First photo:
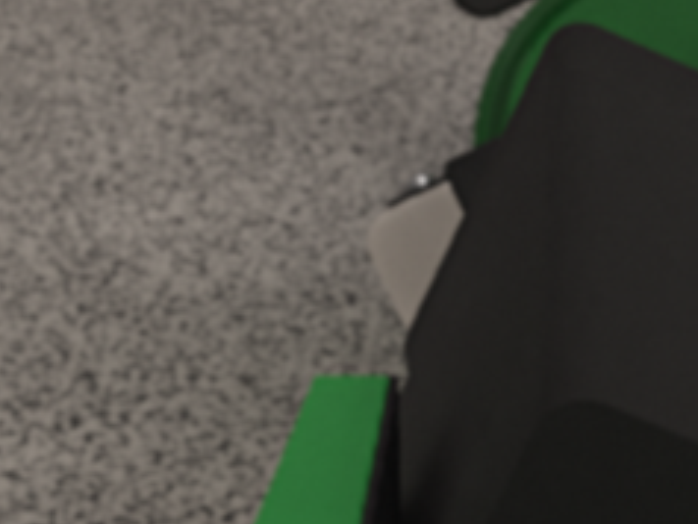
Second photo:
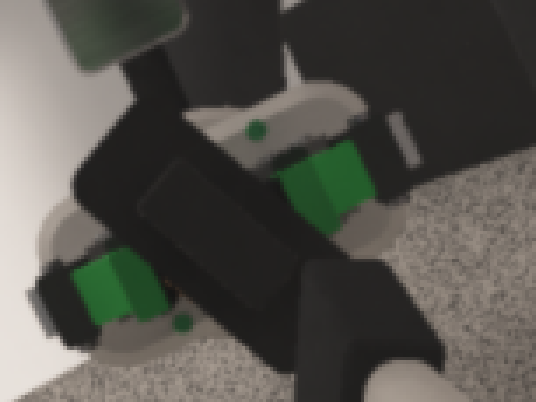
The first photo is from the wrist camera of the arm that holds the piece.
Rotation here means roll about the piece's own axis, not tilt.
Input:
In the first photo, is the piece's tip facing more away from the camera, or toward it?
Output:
Away
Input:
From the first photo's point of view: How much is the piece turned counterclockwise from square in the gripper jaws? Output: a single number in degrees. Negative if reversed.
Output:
-24
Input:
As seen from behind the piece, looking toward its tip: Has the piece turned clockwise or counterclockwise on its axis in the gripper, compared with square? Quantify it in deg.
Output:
24° clockwise
